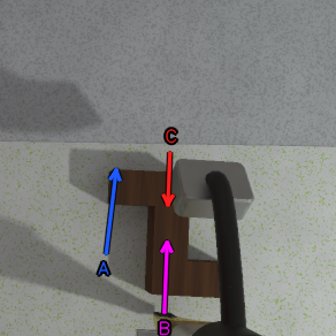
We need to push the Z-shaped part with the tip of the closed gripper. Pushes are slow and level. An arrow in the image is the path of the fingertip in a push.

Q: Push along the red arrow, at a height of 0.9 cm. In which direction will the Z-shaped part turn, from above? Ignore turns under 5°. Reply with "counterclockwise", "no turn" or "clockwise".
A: no turn
